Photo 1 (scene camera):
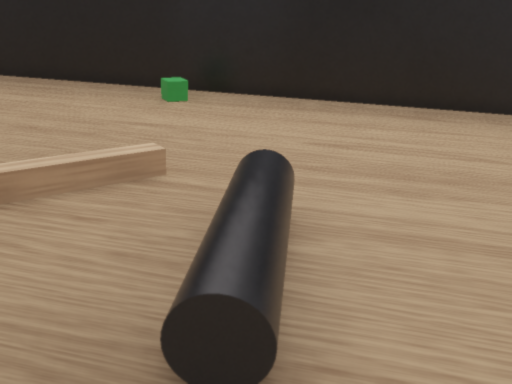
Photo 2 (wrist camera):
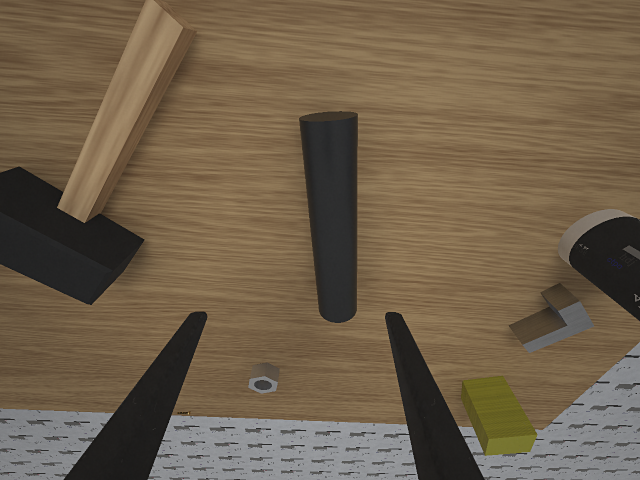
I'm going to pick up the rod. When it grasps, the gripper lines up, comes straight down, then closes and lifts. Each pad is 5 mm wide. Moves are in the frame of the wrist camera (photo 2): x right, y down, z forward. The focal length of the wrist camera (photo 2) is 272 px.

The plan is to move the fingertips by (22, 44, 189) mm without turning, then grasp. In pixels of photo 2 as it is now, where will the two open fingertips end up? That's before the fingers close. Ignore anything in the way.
(298, 308) and (364, 308)

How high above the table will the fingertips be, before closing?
16 mm

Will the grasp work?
No.

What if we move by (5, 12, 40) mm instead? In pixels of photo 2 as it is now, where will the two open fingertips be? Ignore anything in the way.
(246, 317) and (377, 317)

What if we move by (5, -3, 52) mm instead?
(251, 285) and (372, 285)

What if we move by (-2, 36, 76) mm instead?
(250, 336) and (356, 336)

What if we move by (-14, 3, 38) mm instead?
(210, 301) and (343, 302)

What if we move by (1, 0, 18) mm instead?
(224, 304) and (377, 304)

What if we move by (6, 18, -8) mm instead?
(214, 367) and (406, 368)

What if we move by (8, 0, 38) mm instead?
(249, 295) and (382, 296)

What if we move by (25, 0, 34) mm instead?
(280, 297) and (418, 298)
